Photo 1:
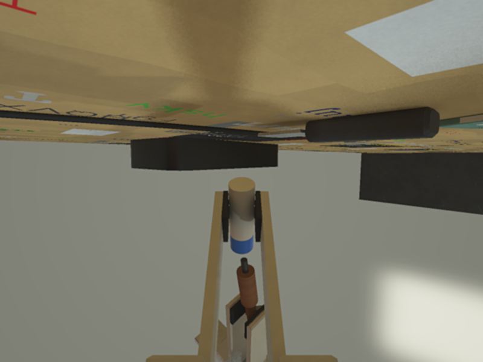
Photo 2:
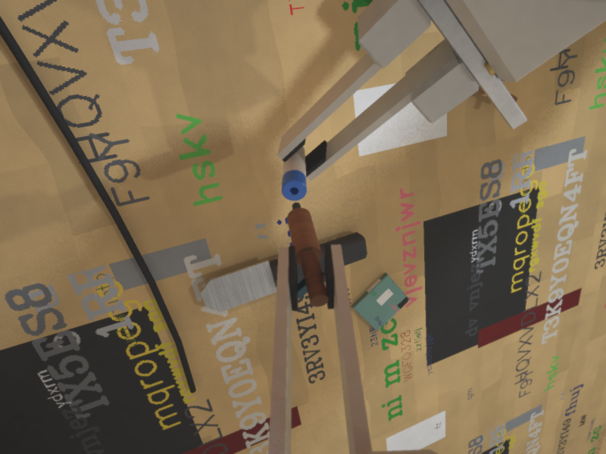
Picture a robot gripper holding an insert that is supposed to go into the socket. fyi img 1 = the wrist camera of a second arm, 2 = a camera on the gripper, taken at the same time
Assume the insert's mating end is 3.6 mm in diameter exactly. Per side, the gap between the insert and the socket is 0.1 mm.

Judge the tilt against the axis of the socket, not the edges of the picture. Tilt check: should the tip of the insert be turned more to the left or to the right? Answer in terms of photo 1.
right
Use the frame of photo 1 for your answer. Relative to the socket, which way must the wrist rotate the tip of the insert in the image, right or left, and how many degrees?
Right, 6 degrees
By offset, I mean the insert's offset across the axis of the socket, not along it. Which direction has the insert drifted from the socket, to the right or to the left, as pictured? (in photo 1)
It has drifted to the right.
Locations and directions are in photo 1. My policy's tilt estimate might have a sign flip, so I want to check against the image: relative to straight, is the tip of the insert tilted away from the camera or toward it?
The tip is tilted away from the camera.
